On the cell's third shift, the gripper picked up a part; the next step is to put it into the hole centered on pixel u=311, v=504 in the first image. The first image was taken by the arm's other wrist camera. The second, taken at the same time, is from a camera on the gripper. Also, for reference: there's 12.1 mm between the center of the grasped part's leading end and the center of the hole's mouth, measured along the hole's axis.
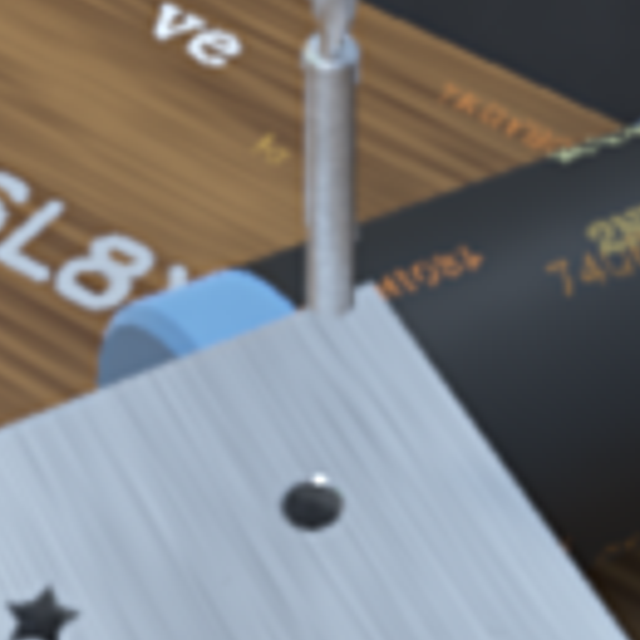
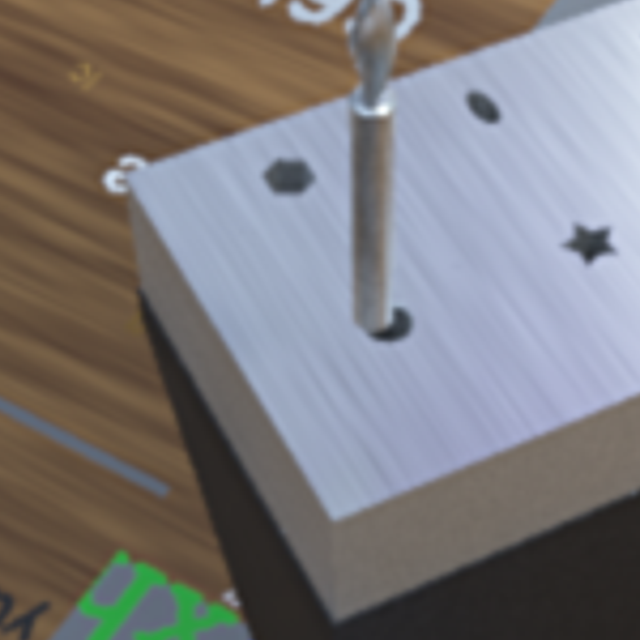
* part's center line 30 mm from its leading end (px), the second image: (372, 41)
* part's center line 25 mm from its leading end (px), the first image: (331, 45)
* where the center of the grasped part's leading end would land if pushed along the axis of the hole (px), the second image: (370, 404)
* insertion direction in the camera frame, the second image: [-0.01, 0.54, 0.84]
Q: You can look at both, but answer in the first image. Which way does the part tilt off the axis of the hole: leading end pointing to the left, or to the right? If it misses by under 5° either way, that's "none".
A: none
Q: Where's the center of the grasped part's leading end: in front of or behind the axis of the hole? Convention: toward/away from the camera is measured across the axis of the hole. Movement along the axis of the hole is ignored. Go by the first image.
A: behind
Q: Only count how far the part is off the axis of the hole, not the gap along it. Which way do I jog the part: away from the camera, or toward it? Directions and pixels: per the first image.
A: toward
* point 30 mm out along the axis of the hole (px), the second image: (395, 78)
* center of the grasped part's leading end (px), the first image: (331, 303)
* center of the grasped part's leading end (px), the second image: (372, 318)
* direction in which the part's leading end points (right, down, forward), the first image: [0.00, 0.55, 0.84]
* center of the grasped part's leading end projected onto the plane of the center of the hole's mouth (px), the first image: (332, 404)
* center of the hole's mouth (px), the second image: (387, 321)
